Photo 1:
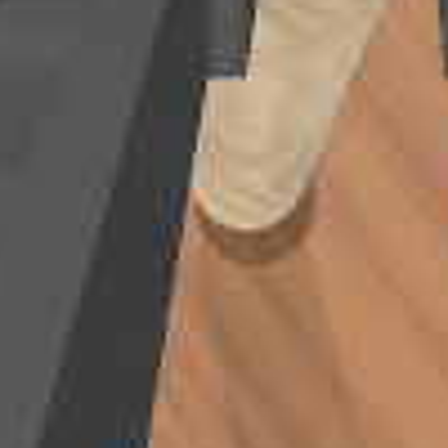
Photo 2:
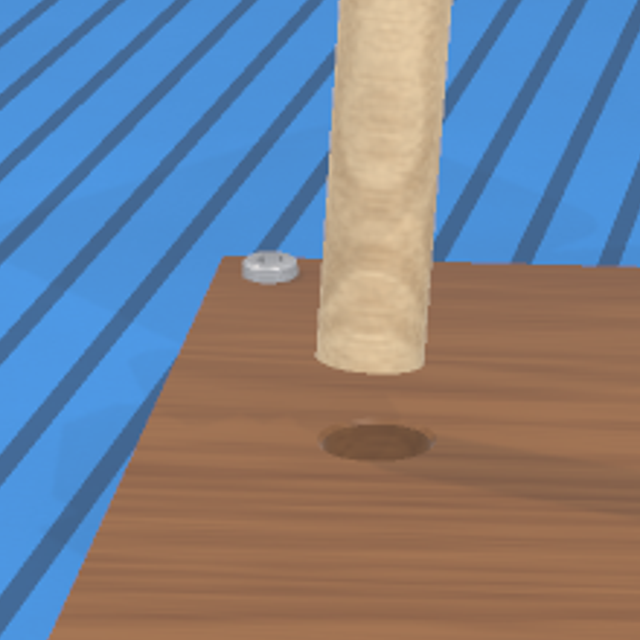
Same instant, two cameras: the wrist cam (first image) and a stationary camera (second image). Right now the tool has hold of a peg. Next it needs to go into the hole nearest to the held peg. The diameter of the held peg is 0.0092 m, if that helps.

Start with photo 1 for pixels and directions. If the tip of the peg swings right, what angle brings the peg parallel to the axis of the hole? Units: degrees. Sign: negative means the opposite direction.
+7

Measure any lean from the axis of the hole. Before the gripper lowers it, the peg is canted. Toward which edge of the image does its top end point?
Right
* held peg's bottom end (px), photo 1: [247, 171]
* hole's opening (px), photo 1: [256, 200]
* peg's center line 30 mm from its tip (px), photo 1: [296, 29]
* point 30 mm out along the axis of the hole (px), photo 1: [256, 70]
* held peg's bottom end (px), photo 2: [370, 359]
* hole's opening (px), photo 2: [376, 439]
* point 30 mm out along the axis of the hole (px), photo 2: [374, 99]
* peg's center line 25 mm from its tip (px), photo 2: [390, 66]
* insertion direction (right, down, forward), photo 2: [0.00, 0.92, 0.40]
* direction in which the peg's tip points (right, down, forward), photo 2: [-0.08, 0.95, 0.31]
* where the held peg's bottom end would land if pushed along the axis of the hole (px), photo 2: [370, 441]
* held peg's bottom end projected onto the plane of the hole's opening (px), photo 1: [247, 200]

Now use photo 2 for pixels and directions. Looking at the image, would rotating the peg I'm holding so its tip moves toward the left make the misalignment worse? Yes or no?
Yes
